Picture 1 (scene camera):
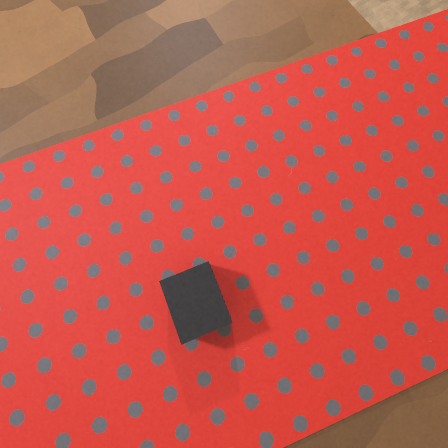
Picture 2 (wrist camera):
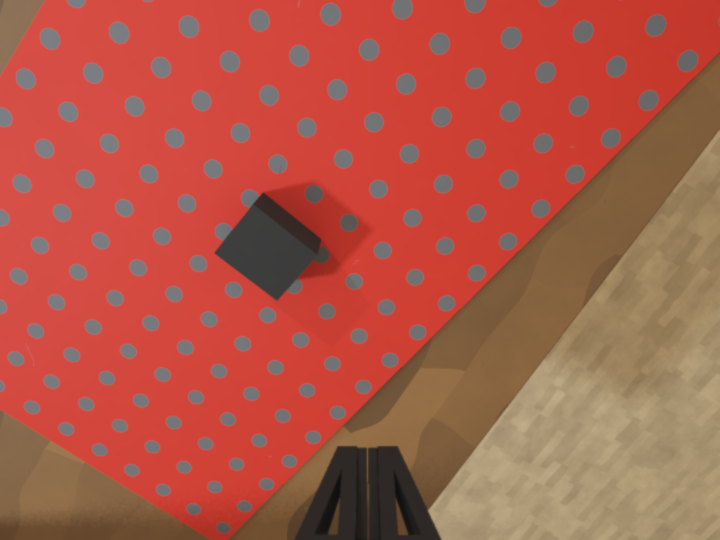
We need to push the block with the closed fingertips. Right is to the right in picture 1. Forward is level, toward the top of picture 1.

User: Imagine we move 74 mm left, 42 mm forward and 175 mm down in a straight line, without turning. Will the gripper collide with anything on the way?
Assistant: No
